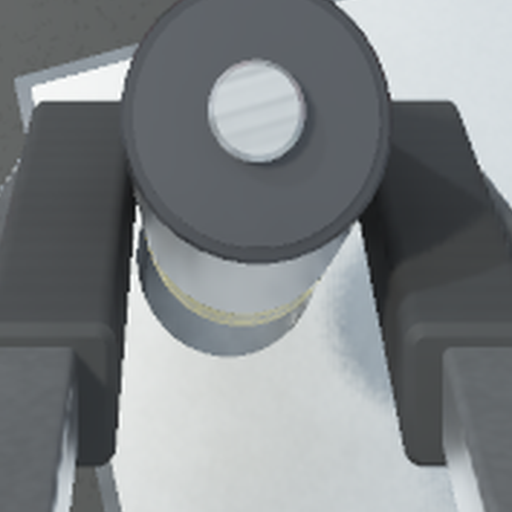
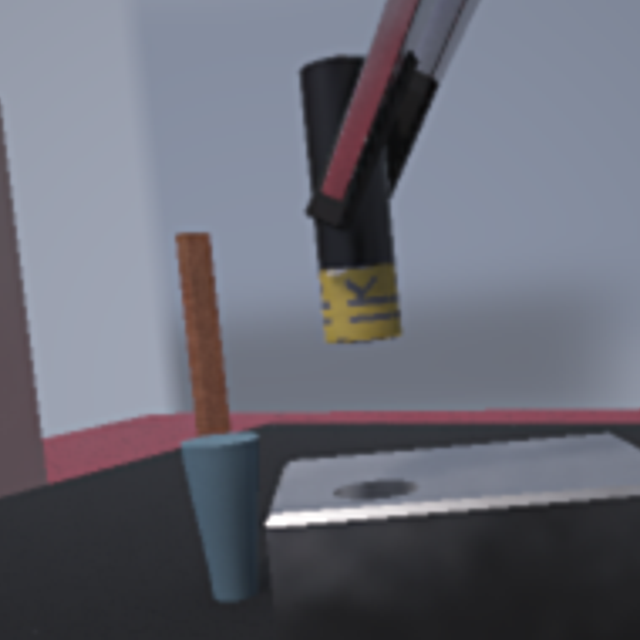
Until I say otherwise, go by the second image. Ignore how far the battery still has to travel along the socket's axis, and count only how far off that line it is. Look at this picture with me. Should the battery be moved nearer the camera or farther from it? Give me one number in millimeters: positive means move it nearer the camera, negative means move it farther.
+0.6 mm
